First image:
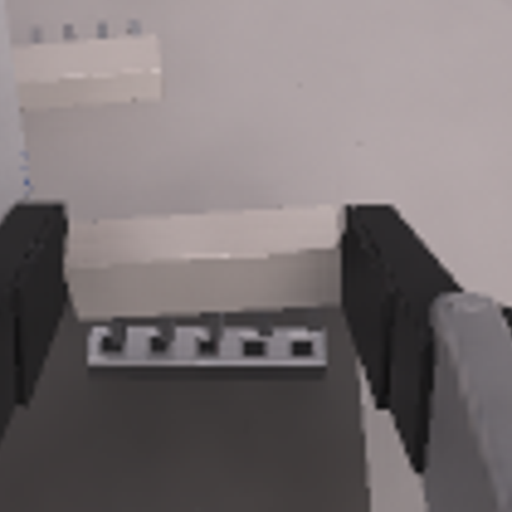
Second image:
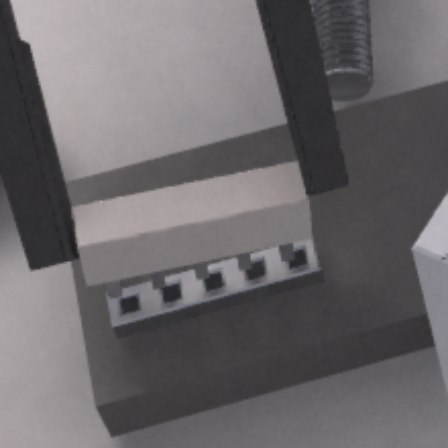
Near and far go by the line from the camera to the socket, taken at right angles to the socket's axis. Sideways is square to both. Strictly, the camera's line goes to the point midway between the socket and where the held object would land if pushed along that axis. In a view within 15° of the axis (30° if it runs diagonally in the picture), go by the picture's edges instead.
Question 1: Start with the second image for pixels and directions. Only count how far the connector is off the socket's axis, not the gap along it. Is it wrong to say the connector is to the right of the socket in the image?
Yes

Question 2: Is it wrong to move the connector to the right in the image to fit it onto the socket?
No

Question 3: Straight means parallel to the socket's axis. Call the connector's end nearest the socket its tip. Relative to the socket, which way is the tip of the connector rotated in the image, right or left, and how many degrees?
Left, 6.4 degrees

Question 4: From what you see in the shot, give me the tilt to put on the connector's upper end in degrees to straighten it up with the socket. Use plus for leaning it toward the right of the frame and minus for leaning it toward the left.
-6.4°

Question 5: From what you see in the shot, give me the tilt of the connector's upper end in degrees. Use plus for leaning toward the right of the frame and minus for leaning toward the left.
6.4°
